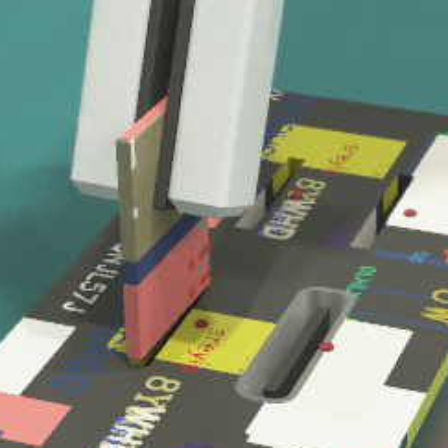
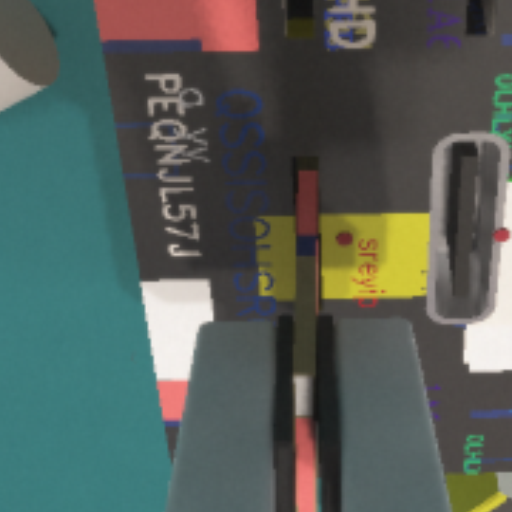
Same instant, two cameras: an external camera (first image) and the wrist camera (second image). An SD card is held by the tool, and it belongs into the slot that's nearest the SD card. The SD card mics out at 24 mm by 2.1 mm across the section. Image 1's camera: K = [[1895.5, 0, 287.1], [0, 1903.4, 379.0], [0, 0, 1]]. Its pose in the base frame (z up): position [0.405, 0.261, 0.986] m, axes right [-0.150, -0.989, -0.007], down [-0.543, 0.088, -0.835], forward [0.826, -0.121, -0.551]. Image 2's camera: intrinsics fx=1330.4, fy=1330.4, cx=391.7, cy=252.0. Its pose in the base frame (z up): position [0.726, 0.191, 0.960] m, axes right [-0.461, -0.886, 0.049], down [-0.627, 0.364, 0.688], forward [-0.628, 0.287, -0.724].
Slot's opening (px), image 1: (173,319)
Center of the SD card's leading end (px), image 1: (169,319)
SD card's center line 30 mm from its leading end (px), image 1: (162,120)
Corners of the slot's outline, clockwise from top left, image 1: (196,275), (215,279), (148,367), (128,363)
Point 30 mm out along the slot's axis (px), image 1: (164,126)
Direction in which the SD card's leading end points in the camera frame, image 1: [0.00, 0.86, 0.51]
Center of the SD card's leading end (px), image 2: (309,250)
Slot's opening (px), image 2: (308,238)
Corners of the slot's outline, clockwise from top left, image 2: (291,156), (318,156), (323,311), (299,312)
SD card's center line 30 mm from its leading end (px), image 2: (305,444)
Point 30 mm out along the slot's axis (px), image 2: (309,440)
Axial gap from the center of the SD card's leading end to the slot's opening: 1 mm
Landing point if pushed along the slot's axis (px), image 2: (309,246)
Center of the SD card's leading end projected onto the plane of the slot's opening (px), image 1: (170,324)
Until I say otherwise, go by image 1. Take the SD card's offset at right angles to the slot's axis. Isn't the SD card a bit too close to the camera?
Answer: Yes
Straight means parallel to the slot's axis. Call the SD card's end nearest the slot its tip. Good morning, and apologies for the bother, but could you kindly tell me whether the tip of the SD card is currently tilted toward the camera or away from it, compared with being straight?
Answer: Toward
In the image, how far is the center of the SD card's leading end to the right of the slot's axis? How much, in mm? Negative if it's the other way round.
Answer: 0
